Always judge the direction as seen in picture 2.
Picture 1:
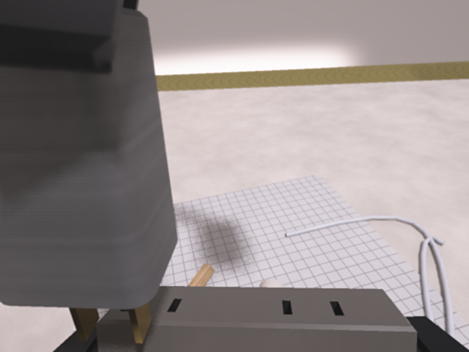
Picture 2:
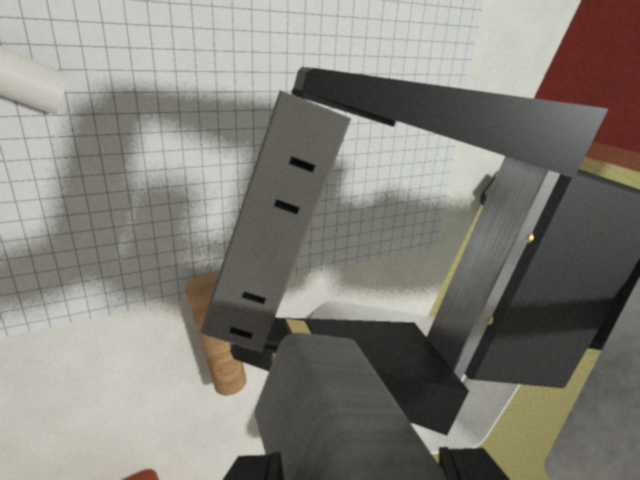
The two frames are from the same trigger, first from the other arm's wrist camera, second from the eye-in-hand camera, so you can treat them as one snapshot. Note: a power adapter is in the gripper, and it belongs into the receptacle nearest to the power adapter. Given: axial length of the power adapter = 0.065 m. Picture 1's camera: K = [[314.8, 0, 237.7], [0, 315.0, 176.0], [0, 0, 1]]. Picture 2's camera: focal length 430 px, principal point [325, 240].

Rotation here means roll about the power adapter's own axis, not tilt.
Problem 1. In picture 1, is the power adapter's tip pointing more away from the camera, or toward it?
Away
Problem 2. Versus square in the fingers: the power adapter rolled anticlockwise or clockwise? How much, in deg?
Clockwise, 26°
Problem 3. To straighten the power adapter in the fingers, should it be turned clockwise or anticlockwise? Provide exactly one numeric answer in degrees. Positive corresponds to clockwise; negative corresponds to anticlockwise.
-26
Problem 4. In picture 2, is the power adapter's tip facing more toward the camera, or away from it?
Away
